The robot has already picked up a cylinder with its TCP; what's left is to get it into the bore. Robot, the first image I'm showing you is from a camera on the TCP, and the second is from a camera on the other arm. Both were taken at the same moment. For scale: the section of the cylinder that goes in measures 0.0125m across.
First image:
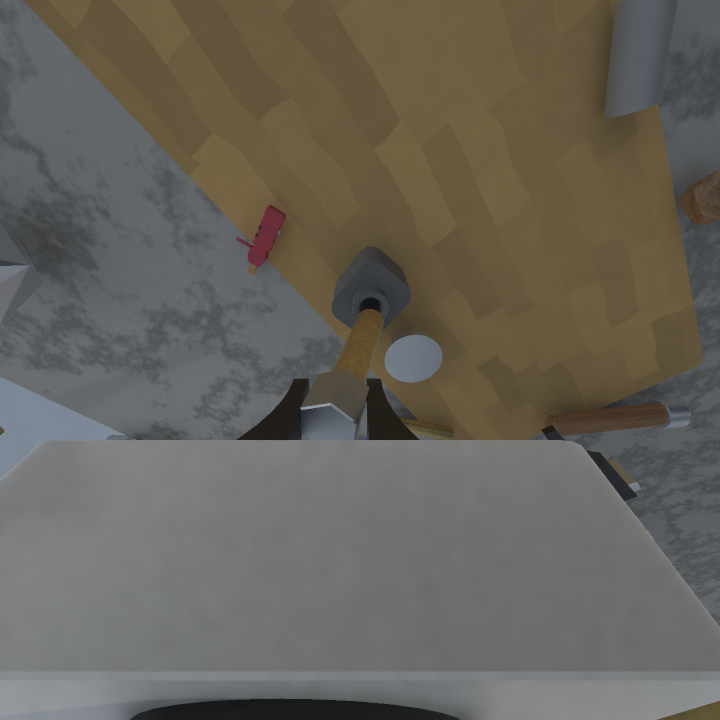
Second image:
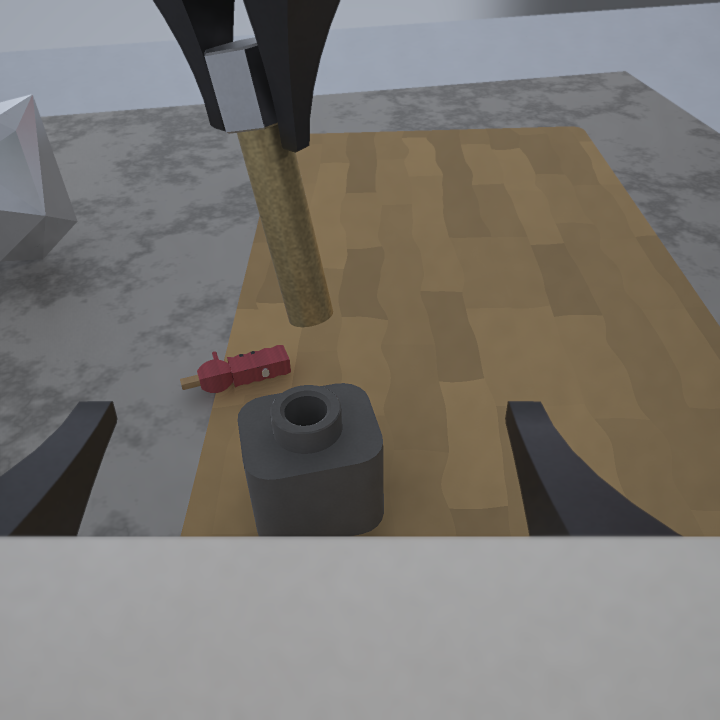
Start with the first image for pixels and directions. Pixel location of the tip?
(370, 321)
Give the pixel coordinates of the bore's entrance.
(370, 309)
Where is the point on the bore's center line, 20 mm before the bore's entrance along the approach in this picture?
(372, 325)
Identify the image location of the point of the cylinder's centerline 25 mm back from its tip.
(359, 348)
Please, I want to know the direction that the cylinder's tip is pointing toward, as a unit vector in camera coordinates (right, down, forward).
[0.21, -0.54, 0.81]
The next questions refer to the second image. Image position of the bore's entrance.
(305, 407)
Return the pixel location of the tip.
(311, 315)
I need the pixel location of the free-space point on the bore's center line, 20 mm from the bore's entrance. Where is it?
(299, 355)
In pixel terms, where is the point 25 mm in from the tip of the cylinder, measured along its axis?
(289, 230)
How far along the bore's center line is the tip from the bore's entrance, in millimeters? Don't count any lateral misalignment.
28.7 mm
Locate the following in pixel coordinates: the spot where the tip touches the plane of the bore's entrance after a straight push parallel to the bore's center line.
(318, 393)
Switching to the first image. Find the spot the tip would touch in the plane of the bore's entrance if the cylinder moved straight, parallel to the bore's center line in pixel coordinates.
(369, 297)
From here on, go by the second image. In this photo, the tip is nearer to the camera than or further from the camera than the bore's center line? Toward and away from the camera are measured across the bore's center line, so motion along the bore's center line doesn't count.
further
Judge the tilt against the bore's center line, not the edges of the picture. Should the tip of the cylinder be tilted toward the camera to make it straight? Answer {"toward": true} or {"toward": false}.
{"toward": false}
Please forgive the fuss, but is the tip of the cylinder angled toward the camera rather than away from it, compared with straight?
Yes
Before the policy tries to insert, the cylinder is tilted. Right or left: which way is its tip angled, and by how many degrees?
Right, 8 degrees
